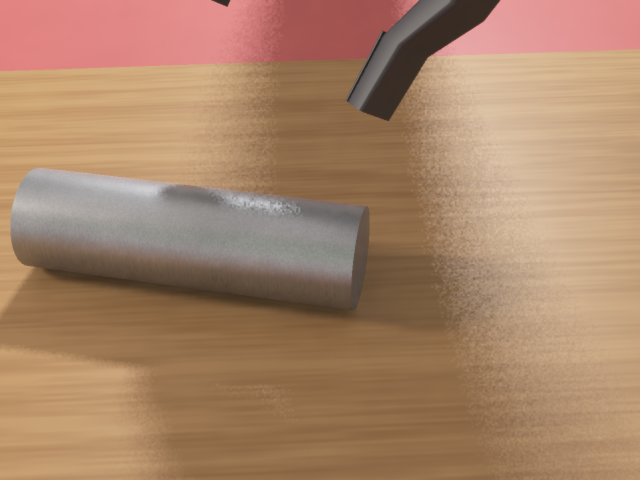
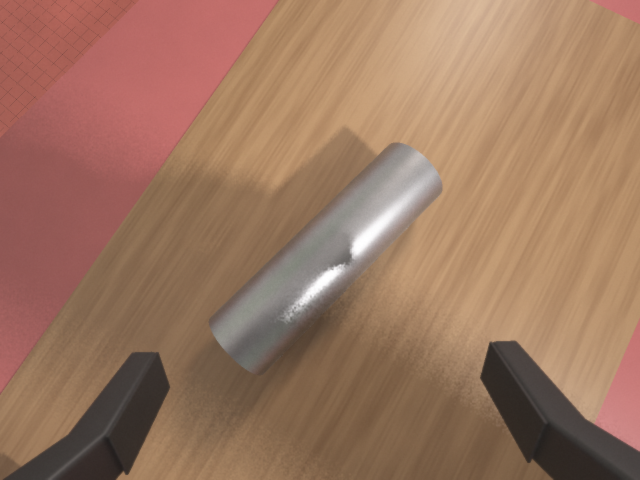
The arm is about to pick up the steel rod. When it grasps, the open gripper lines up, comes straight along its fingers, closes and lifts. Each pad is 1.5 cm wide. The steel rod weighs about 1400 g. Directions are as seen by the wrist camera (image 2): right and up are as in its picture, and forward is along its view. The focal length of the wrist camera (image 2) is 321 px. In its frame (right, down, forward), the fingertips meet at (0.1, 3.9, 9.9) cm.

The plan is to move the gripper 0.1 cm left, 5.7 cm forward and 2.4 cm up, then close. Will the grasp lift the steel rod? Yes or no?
No
